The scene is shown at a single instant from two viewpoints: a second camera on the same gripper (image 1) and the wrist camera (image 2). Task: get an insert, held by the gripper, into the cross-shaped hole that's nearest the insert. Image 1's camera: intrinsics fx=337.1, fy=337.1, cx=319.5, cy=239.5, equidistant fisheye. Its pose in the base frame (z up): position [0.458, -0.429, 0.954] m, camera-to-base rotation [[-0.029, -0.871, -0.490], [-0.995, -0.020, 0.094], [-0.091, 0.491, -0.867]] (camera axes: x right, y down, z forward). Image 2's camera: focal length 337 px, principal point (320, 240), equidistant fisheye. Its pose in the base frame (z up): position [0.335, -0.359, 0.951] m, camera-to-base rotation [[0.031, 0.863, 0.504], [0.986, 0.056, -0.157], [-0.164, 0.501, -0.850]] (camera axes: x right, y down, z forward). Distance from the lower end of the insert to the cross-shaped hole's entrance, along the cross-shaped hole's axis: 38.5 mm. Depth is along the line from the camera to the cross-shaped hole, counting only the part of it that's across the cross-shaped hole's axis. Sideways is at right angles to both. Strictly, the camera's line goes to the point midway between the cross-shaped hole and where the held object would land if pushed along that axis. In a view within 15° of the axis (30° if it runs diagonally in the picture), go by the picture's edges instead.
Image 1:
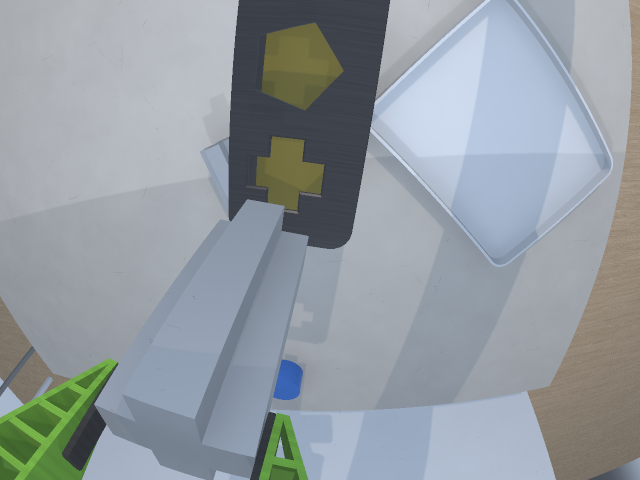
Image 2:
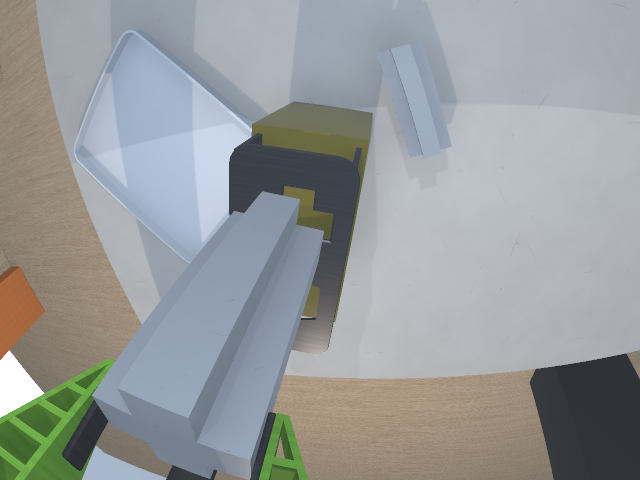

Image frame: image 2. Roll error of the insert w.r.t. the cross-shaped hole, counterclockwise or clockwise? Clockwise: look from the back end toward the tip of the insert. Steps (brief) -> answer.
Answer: Across its tip, its midline runs from (233, 226) to (321, 246)
Matched to the cross-shaped hole, that would run from (233, 228) to (321, 245)
So it's rolled about 3° clockwise
Answer: Clockwise
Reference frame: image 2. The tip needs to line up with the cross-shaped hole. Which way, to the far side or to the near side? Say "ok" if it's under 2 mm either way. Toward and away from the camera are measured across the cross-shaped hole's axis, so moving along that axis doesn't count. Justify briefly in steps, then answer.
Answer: Image 2: tip at (276, 236), cross-shaped hole at (295, 222)
Image 1: tip at (262, 243), cross-shaped hole at (284, 175)
Let g be the gap along the axis, d the offset away from image 2's camera, and s the offset to the right in image 2
s ≈ -4.5 mm
In image 2 it looks 8.0 mm out along the axis: 0.51 g + 0.86 d + 0.02 s = 8.0
In image 1 it looks 26.2 mm out along the axis: 0.37 g - 0.93 d + 0.07 s = 26.2
Solving: g = 38.3 mm, d = -13.3 mm
Answer: Far side
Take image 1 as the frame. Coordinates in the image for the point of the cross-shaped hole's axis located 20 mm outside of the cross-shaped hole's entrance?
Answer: (275, 191)
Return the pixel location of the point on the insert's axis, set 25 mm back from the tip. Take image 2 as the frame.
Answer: (254, 276)
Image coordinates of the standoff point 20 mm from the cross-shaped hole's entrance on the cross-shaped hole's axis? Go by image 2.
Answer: (285, 242)
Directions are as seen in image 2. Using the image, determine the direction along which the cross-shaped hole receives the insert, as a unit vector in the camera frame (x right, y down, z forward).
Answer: [0.16, -0.50, 0.85]
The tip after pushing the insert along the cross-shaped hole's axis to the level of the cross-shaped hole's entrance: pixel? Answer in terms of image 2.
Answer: (299, 196)
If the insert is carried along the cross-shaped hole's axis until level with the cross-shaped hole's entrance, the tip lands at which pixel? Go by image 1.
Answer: (281, 203)
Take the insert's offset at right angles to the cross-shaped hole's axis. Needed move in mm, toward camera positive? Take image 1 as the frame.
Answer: 13.2 mm
